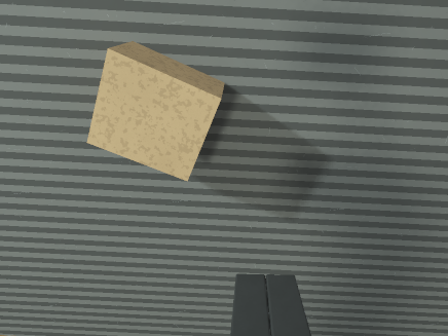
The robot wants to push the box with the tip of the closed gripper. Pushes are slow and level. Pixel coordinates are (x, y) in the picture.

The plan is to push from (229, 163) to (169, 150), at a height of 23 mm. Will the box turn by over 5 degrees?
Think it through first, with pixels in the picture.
In the picture, it goes mostly left.
The center of mass is at (159, 110).
The push's line passes below the center of mass.
Pushing left, below the center of mass, turns it clockwise.
Answer: Yes.
